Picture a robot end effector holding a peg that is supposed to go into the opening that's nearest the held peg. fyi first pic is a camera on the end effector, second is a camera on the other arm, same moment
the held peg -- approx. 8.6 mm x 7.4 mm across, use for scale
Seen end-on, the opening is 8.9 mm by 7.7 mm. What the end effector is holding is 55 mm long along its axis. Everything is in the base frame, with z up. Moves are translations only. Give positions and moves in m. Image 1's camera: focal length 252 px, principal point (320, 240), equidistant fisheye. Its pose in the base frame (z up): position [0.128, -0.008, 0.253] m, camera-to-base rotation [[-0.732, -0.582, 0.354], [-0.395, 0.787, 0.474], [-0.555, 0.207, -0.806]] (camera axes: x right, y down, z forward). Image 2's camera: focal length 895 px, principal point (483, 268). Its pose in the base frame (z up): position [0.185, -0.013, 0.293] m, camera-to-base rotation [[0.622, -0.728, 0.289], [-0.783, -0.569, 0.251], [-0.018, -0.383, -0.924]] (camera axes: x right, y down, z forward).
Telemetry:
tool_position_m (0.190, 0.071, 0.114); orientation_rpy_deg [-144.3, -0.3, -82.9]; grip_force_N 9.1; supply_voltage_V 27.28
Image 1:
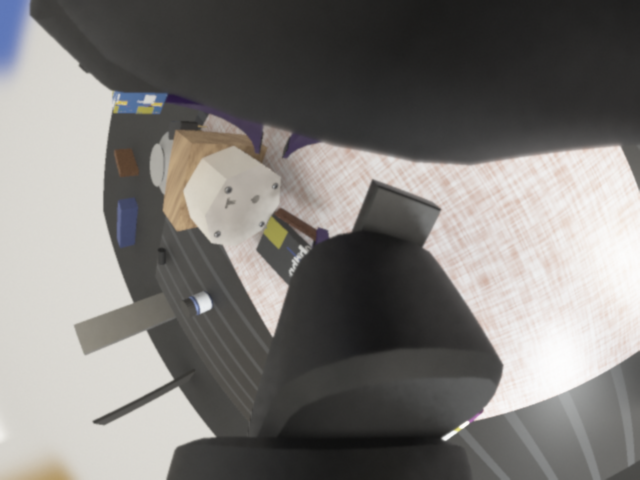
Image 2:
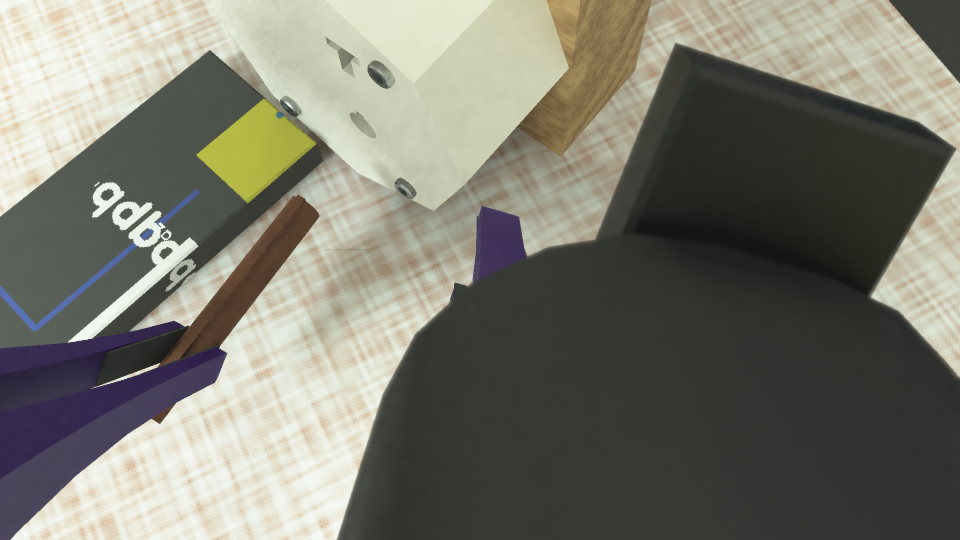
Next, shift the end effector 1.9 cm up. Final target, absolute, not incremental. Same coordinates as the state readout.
(0.190, 0.071, 0.133)
